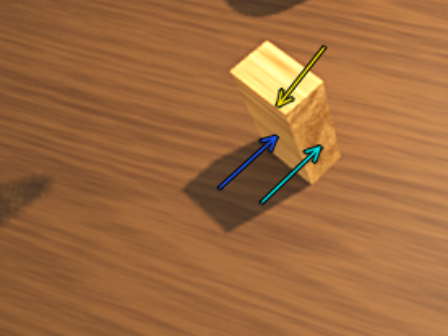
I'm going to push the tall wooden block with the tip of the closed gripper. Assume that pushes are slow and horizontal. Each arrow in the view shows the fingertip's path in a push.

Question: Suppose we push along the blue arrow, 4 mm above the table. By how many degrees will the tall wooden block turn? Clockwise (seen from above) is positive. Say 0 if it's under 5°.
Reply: 25
